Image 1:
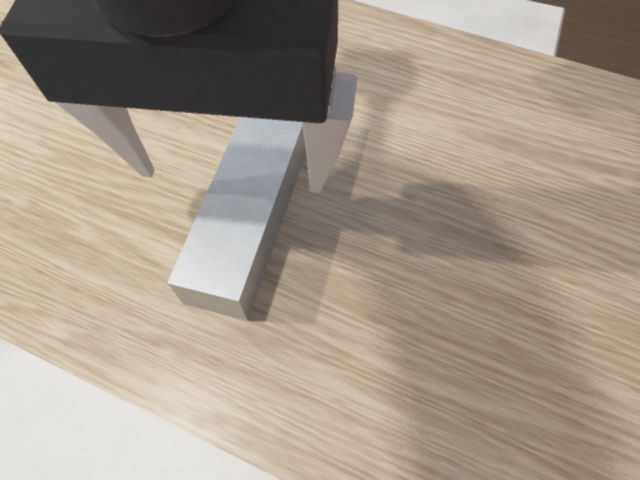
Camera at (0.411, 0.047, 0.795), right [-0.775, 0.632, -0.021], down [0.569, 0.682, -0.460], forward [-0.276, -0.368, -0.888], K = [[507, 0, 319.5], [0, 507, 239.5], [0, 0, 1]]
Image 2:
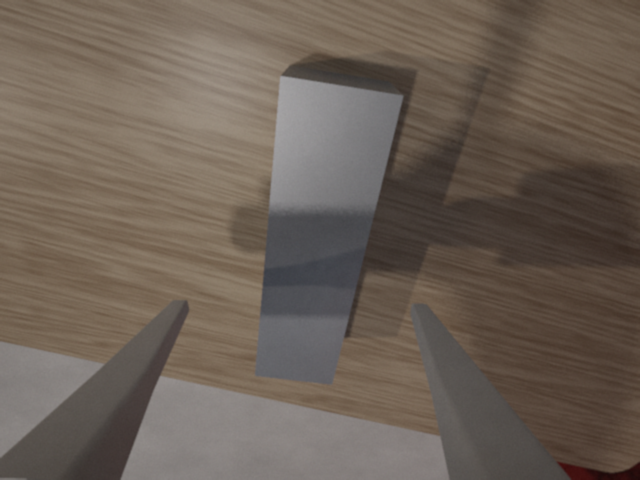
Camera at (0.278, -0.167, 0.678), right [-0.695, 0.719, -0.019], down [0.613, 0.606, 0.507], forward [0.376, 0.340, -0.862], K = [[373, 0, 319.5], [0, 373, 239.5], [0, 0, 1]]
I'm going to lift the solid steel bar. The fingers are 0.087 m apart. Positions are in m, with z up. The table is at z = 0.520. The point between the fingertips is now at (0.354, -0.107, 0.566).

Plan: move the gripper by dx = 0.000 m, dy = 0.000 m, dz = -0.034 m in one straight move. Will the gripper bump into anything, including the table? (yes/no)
no

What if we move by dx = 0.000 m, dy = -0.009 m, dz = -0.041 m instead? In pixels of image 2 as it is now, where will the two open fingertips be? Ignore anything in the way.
(199, 238) and (382, 241)

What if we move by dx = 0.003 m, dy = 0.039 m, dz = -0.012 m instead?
(264, 338) and (455, 341)

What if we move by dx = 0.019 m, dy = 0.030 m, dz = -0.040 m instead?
(239, 305) and (403, 308)

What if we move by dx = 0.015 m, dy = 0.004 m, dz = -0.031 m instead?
(199, 284) and (379, 286)

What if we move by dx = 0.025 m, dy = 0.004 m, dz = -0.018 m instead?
(177, 313) and (366, 316)

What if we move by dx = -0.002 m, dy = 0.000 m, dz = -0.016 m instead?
(202, 278) and (406, 280)

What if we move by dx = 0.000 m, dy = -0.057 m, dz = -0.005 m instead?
(57, 208) and (304, 210)
